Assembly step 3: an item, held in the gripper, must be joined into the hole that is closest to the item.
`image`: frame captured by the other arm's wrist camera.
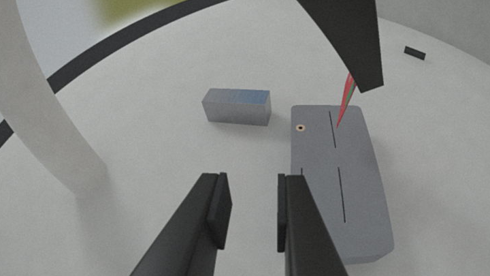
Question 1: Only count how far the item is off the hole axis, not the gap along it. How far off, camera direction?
3.4 mm too far from the camera.
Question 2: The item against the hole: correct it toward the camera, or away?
toward the camera
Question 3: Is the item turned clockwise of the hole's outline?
Yes.
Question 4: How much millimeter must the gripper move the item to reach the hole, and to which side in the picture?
5.1 mm to the left
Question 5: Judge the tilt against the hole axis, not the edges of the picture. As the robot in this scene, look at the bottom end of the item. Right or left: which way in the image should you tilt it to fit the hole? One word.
right
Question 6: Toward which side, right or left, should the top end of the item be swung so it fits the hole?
left
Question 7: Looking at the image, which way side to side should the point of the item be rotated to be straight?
Right
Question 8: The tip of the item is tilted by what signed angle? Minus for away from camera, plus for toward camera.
-19°
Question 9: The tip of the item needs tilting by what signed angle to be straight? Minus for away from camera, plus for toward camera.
+19°
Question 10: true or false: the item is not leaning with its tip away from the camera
false
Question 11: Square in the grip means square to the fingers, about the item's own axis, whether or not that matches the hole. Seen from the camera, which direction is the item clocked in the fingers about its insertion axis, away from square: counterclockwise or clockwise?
clockwise
